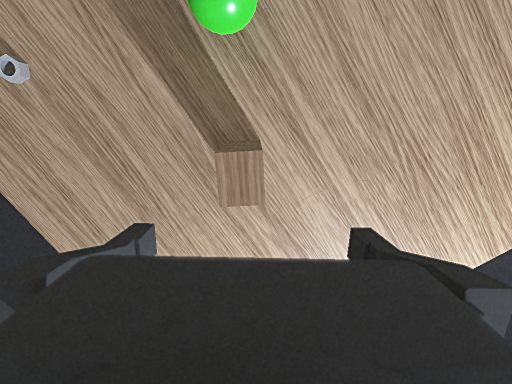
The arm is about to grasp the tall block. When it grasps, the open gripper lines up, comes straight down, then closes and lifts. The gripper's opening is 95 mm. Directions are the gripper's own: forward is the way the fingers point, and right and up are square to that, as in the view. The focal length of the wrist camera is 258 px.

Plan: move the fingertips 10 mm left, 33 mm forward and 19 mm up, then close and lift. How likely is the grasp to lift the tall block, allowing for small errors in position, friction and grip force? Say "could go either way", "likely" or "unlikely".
unlikely

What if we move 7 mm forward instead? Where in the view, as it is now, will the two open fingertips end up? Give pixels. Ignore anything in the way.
(160, 232) and (344, 236)

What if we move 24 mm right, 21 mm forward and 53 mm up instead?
(210, 126) and (392, 131)

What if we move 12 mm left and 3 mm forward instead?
(134, 235) and (322, 238)

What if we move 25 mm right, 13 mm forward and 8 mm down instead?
(212, 241) and (383, 244)

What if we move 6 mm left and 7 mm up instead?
(142, 225) and (337, 229)

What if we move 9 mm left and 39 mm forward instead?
(165, 211) and (313, 214)

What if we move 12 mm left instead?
(131, 238) and (324, 242)

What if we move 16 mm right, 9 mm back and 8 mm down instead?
(184, 263) and (387, 267)
